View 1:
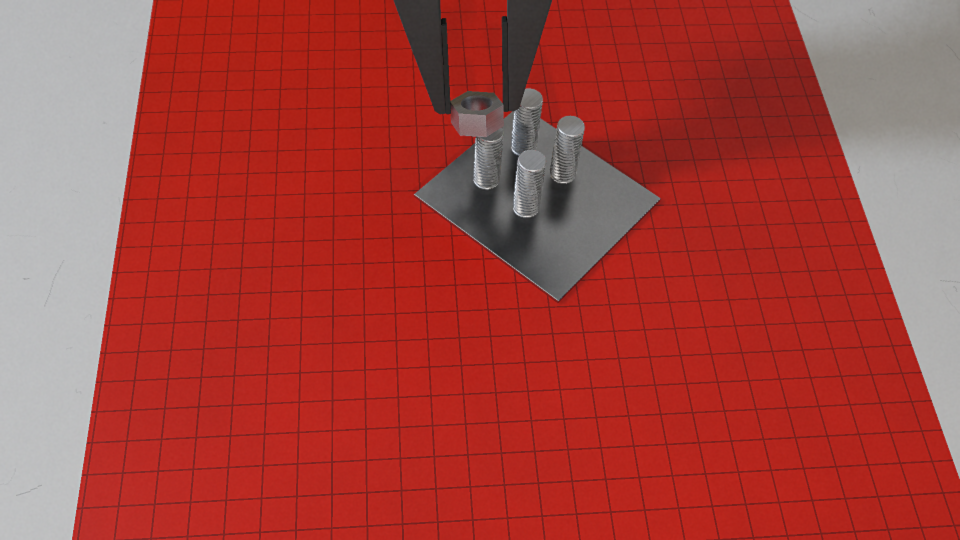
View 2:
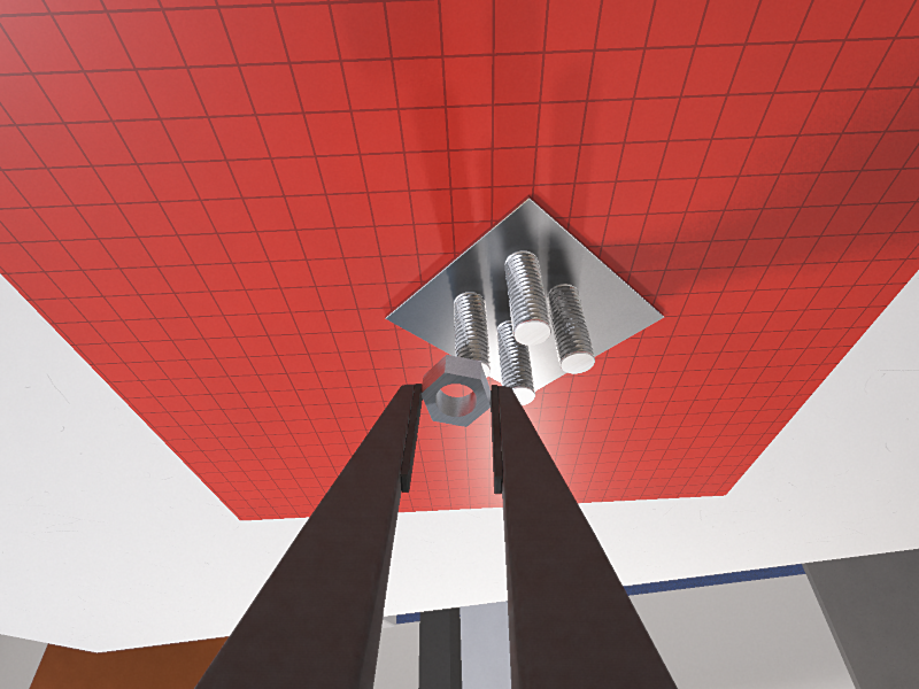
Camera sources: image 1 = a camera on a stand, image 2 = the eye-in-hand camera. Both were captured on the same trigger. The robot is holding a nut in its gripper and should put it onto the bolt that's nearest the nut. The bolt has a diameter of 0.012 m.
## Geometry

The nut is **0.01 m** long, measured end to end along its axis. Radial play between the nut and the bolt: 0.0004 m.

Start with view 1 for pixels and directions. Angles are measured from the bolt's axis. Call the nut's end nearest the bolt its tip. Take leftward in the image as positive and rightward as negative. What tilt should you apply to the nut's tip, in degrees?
4.8°
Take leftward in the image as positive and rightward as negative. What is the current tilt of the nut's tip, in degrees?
-4.8°
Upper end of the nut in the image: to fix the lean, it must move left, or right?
right
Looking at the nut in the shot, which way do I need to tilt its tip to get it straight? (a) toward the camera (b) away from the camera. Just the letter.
b
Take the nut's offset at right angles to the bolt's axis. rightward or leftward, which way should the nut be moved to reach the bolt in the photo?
rightward
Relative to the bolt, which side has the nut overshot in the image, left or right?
Left
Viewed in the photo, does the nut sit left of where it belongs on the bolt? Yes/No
Yes
